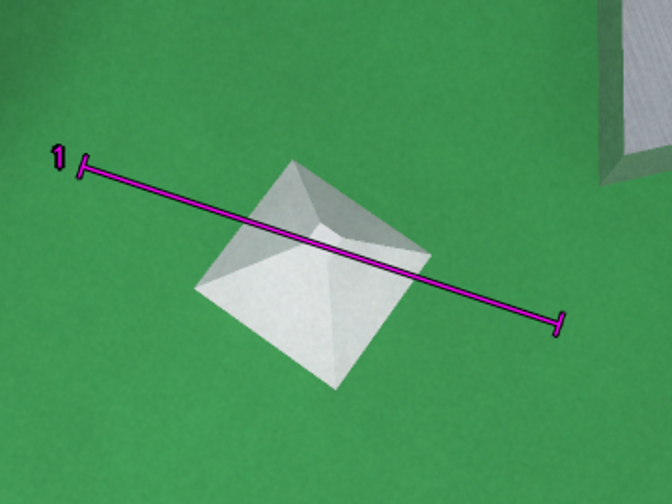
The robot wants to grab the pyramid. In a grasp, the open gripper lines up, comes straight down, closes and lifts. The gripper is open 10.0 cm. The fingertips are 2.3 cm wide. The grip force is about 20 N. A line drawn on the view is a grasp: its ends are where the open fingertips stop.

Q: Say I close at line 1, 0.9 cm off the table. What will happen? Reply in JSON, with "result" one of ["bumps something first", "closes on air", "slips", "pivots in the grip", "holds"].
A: {"result": "slips"}
